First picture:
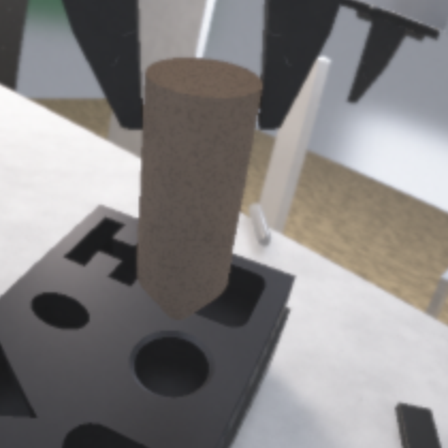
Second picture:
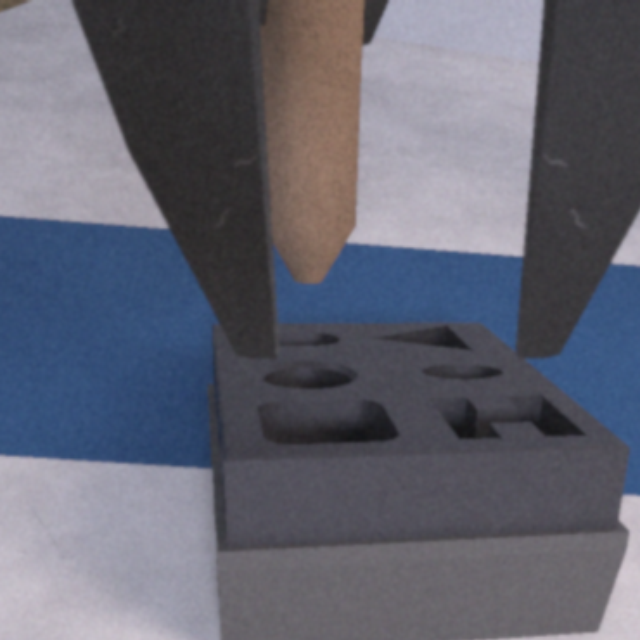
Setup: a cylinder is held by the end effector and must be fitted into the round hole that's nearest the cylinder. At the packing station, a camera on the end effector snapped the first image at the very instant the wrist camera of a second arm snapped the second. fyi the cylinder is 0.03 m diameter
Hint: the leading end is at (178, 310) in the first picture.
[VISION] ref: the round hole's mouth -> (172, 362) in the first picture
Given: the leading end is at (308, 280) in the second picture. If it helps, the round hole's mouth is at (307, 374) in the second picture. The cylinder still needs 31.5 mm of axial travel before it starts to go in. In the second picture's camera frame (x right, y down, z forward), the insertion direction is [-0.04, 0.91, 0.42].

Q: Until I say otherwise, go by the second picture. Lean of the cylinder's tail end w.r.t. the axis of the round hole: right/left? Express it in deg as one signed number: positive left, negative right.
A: -0.6
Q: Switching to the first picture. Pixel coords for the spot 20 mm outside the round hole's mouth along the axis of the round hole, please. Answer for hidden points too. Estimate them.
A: (175, 331)
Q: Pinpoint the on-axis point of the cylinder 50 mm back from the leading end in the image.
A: (191, 191)
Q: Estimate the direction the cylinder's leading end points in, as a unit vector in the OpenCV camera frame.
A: [-0.09, 0.81, 0.58]
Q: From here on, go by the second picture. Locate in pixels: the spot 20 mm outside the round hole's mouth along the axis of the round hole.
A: (308, 315)
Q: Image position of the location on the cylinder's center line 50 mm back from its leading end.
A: (310, 114)
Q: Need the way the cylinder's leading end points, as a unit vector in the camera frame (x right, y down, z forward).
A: [-0.05, 0.90, 0.43]
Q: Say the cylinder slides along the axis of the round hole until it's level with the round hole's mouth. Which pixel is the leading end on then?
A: (307, 374)
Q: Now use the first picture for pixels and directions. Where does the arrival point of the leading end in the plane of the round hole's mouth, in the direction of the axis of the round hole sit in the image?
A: (172, 362)
